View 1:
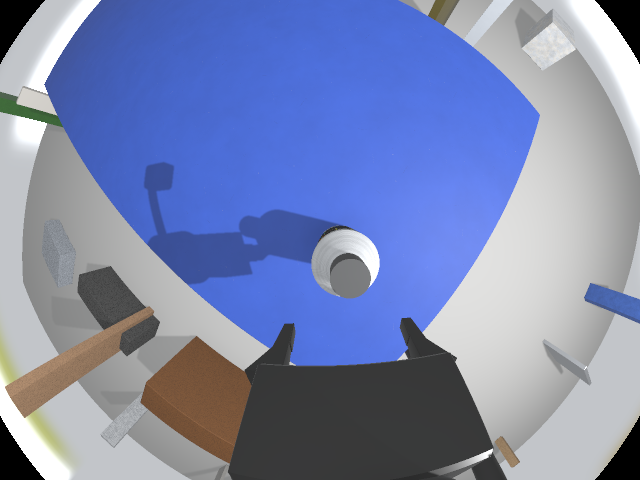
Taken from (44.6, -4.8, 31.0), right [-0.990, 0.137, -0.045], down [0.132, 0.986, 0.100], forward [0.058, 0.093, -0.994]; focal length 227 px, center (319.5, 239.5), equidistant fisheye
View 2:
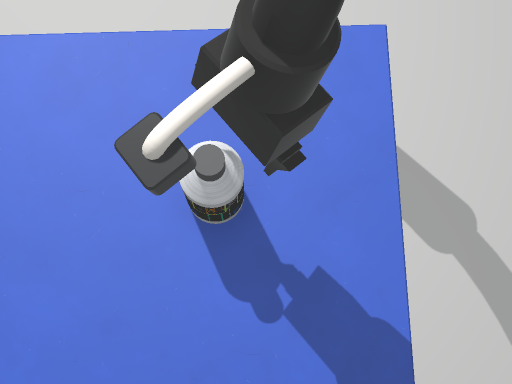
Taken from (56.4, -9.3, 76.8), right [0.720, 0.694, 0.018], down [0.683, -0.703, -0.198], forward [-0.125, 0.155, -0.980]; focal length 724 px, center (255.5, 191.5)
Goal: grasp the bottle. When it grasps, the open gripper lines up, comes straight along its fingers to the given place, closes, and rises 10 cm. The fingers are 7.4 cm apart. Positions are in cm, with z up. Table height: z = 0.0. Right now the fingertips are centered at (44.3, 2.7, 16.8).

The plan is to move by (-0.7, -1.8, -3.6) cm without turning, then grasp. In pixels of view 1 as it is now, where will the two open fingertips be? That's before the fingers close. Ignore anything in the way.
(305, 287) and (395, 283)

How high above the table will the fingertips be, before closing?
13.3 cm

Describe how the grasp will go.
It slips out as the fingers close.
